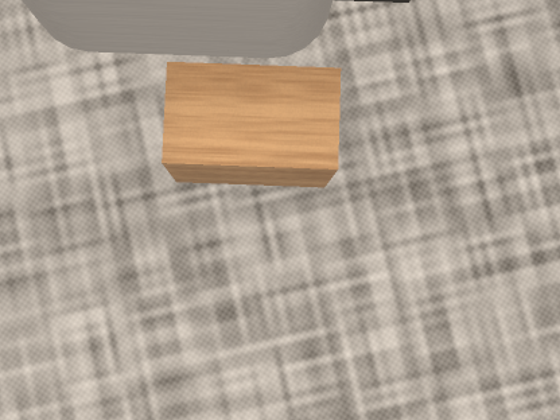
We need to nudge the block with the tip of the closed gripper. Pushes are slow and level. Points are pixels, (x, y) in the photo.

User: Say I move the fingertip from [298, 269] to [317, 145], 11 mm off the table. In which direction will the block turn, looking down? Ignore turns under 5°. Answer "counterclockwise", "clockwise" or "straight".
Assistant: counterclockwise

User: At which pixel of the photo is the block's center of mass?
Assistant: [251, 129]
